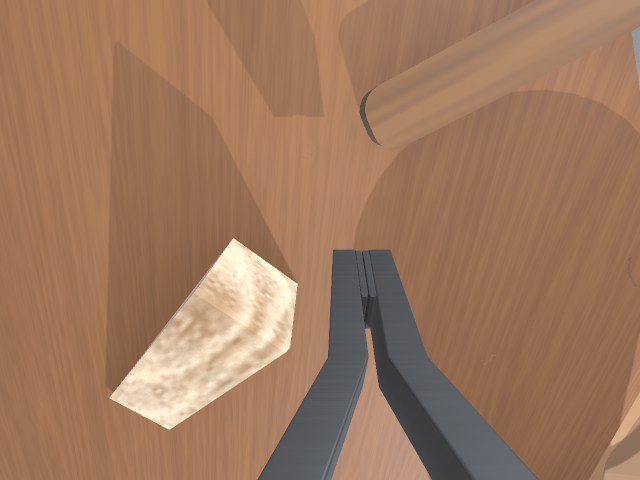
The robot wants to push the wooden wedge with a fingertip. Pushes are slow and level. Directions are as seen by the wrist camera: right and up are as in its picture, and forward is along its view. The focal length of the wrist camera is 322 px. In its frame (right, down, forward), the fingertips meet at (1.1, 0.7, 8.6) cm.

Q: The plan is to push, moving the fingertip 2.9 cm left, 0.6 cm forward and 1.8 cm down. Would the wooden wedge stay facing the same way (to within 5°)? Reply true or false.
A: true

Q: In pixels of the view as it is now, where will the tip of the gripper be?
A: (257, 327)
